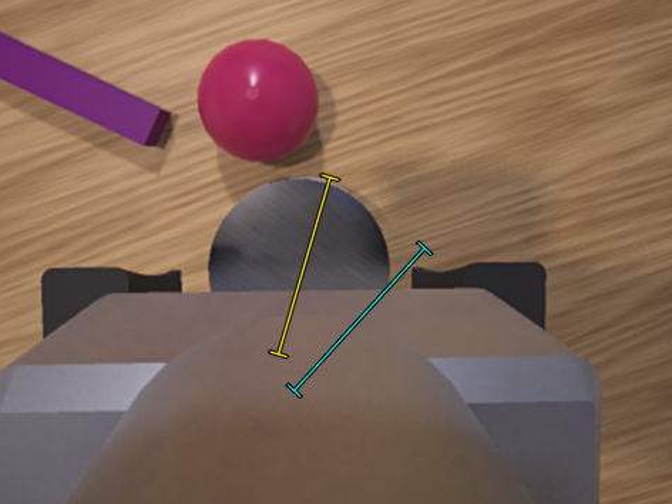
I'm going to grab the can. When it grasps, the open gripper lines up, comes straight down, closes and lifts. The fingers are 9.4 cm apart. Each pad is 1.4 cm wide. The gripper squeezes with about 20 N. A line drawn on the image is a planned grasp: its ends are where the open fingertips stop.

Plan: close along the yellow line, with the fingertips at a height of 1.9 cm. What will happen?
It's held firmly, and lifts cleanly.
